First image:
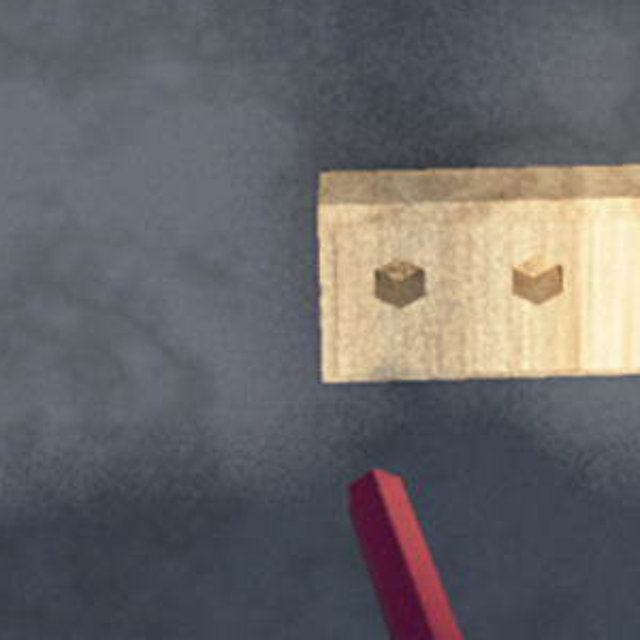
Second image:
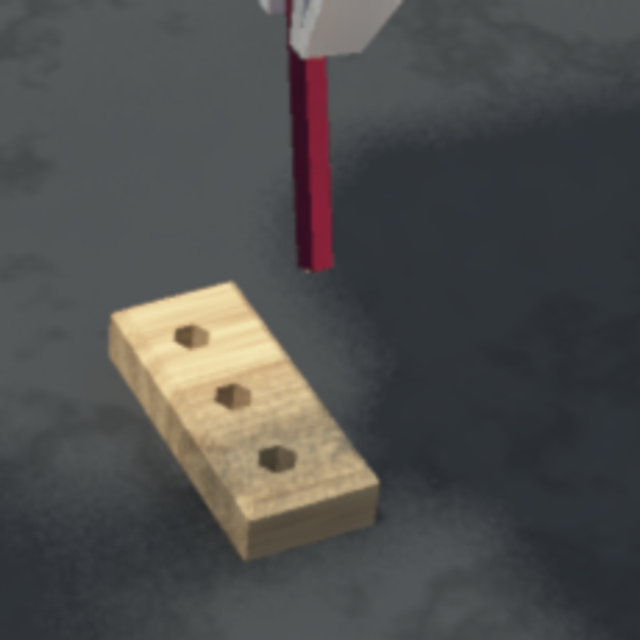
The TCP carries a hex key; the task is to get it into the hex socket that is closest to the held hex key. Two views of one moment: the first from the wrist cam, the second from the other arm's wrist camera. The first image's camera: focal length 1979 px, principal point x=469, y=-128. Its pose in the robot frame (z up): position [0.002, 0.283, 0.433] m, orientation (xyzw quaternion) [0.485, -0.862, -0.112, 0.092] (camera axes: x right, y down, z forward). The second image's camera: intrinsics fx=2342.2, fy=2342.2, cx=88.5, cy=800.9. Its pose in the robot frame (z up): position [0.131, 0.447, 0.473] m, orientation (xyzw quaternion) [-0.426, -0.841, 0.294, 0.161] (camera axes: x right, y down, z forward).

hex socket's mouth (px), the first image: x=399, y=283
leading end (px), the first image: x=372, y=493
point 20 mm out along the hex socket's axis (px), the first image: x=403, y=389
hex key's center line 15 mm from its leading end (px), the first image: x=409, y=596
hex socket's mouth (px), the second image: x=276, y=459
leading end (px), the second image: x=315, y=263
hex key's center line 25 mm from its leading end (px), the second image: x=308, y=75
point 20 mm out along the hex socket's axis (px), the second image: x=289, y=345
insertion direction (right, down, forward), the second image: [-0.02, 0.63, 0.78]
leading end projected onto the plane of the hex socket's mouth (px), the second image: x=290, y=470
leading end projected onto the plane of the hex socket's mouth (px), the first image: x=371, y=290

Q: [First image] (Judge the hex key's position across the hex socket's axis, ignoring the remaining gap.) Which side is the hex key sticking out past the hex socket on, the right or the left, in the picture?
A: left

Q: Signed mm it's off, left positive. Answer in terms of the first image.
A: 3 mm

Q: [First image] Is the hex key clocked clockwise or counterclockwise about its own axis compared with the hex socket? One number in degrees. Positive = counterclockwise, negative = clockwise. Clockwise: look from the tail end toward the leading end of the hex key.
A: 0.0

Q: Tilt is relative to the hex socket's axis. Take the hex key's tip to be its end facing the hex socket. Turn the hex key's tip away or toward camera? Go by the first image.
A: toward

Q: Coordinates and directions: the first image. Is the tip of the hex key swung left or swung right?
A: It's swung left.

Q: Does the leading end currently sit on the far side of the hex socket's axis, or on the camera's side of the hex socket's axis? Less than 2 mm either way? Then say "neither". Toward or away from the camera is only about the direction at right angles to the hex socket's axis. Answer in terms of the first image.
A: neither

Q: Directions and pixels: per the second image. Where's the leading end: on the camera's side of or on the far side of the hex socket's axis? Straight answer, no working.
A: camera's side

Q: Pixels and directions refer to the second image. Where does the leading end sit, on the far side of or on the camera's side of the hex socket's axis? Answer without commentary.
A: camera's side
